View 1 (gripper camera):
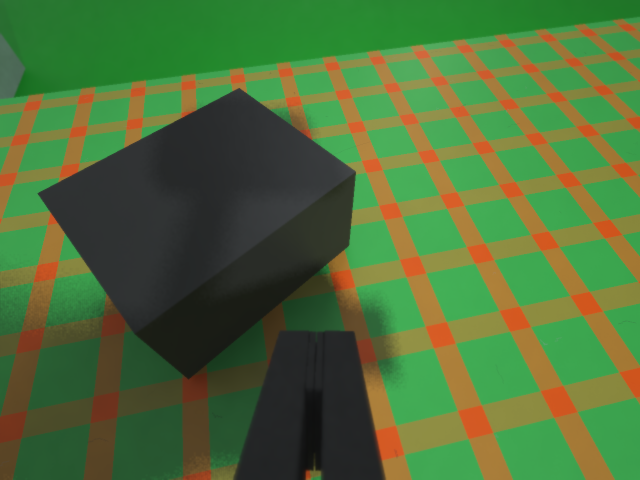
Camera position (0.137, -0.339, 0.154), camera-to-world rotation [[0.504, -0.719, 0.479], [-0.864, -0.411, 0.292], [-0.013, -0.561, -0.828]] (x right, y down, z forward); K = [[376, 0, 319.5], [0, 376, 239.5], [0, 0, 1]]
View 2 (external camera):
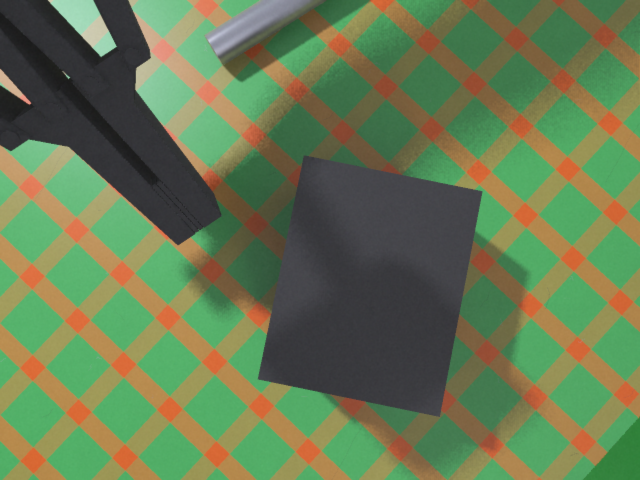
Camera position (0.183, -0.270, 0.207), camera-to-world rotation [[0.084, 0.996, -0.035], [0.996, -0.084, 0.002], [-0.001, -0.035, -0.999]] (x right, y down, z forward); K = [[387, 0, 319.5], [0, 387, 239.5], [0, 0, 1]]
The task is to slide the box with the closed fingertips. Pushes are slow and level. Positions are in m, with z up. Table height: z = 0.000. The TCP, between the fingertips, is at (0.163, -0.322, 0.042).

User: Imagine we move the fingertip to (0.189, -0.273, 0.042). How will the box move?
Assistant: It slides along with almost no turn.

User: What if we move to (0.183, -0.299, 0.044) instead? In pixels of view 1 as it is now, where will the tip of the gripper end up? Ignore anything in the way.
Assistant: (287, 277)

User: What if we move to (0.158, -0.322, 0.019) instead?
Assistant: (310, 399)

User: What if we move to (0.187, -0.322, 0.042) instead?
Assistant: (353, 303)

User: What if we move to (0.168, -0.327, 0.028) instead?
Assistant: (339, 375)
